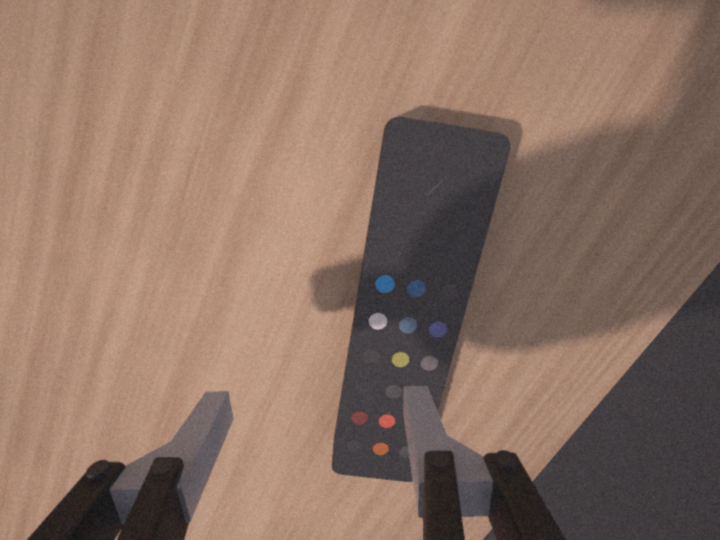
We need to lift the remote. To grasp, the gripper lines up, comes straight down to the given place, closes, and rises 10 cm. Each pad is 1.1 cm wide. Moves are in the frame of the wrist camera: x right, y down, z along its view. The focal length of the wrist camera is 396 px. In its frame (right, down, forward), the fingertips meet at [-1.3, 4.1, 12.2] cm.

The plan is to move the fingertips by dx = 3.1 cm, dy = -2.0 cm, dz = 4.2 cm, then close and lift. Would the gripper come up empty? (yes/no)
no

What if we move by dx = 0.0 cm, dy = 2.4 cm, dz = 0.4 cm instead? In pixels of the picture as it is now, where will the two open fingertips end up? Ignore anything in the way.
[235, 477] and [402, 474]

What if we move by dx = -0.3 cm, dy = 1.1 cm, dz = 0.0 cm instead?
[220, 441] and [392, 437]

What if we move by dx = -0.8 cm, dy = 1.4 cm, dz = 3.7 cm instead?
[241, 408] and [373, 405]
